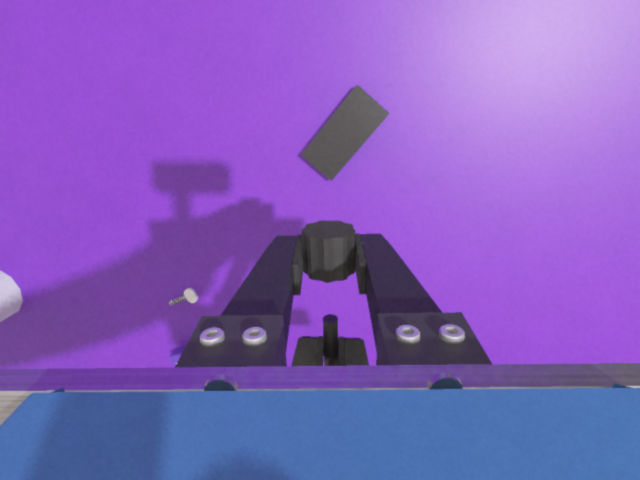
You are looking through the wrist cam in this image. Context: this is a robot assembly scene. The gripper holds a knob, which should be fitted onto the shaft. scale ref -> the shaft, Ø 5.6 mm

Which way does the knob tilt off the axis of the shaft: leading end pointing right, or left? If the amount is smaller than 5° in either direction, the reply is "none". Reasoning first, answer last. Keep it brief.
Leading end at [329, 270]
10 mm back along its center line: [328, 243]
If it were straight, that would be at [328, 243]
The difference has a component of 0.0 px right
At about 3.06 px/mm, that's 0.0 / 3.06 = 0.0 mm
Its tail end leans asin(0.0 / 10) = 0° that way
Answer: none
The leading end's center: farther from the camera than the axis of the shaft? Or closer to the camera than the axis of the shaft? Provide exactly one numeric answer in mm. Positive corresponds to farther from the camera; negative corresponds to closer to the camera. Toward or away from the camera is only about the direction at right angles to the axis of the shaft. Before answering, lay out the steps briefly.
Leading end at [329, 270], shaft at [330, 318]
Gap along the axis ≈ 20.8 mm
Pushed straight on, it lands at [330, 322]
Its miss has a component of 4.4 px closer to the camera
Scale that way ≈ 1.59 px/mm
Offset = 4.4 / 1.59 = 2.8 mm
Answer: -2.8
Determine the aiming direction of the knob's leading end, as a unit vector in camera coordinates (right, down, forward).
[0.03, 0.93, 0.37]
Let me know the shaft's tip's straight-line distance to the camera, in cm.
14.3 cm
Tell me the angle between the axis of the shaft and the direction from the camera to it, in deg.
56
